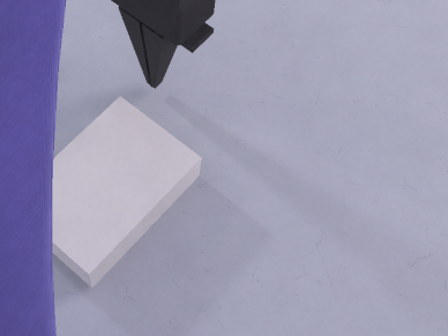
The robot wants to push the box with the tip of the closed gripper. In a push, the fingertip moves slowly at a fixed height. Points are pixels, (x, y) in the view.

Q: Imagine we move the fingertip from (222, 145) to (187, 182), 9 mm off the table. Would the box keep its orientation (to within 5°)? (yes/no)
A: no
